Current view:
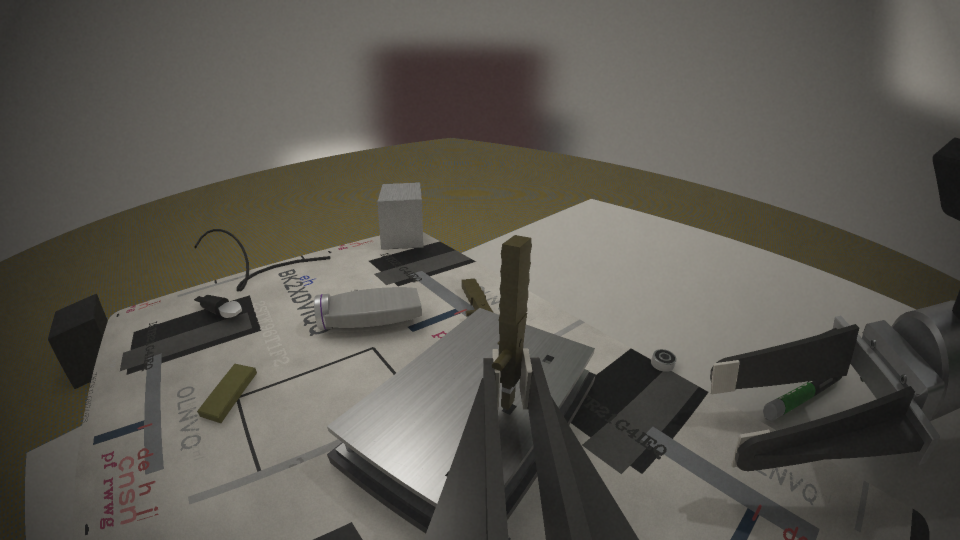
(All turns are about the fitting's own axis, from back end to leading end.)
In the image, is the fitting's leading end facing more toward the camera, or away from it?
Away
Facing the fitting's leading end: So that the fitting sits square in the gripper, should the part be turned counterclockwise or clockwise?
Clockwise
